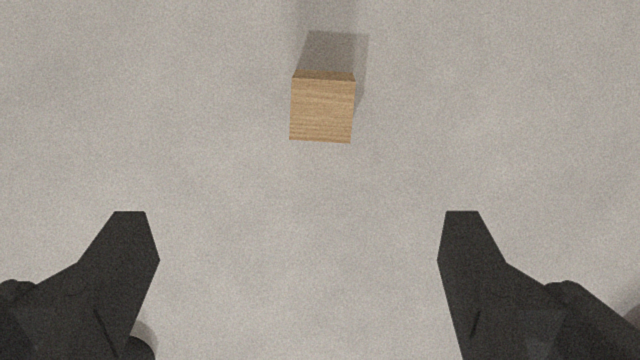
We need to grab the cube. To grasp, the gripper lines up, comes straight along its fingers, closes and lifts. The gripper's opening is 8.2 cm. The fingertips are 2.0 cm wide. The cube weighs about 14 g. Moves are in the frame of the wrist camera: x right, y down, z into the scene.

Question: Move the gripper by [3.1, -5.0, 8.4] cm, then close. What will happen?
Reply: It's held firmly, and lifts cleanly.
